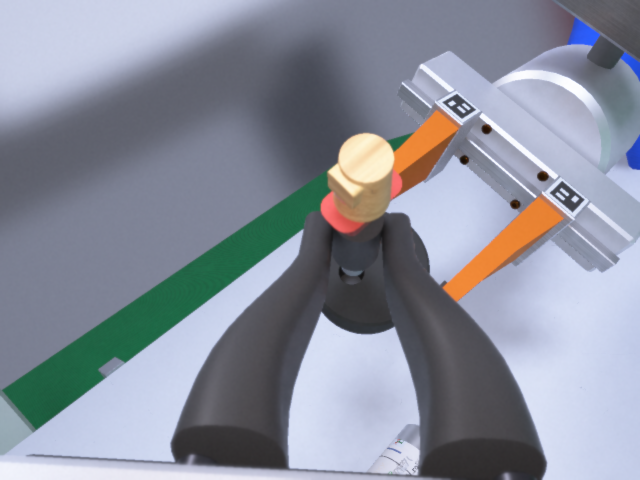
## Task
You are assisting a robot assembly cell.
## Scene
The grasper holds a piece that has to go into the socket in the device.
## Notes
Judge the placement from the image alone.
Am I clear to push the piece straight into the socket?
Yes. It's lined up and straight, so slide it straight in.
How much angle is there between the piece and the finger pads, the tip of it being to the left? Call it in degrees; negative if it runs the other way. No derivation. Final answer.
2
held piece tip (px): (353, 264)
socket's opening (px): (351, 271)
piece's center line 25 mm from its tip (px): (356, 240)
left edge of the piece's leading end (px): (341, 263)
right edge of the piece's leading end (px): (364, 266)
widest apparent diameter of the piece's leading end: 24 px
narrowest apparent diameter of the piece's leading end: 23 px
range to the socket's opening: 15.4 cm
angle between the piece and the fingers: 52°
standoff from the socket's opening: 8.7 mm
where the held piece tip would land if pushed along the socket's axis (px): (352, 271)
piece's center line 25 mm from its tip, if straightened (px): (356, 239)
